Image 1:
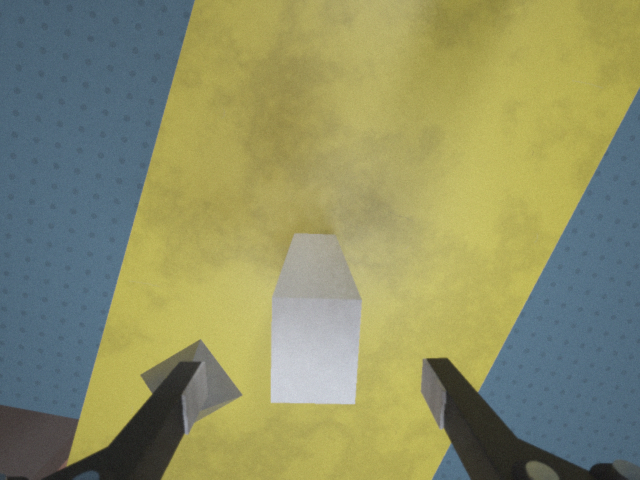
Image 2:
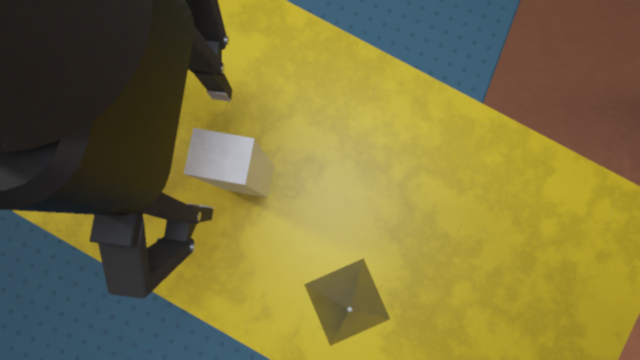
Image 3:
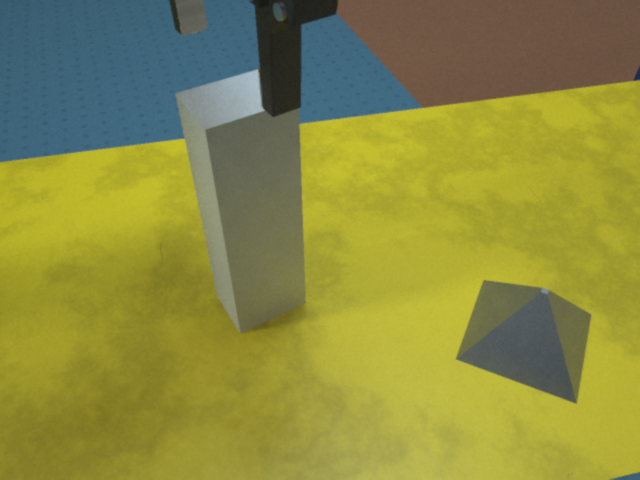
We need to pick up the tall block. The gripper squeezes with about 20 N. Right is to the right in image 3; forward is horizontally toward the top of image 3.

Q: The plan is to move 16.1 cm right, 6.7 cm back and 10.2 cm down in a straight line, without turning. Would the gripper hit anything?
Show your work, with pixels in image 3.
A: Path of the gripper's tip: (231, 64) to (634, 373)
Height above the table: 13.6 cm to 3.4 cm
After 2.7 cm, a finger hits the tall block at (237, 77).
Answer: Yes.
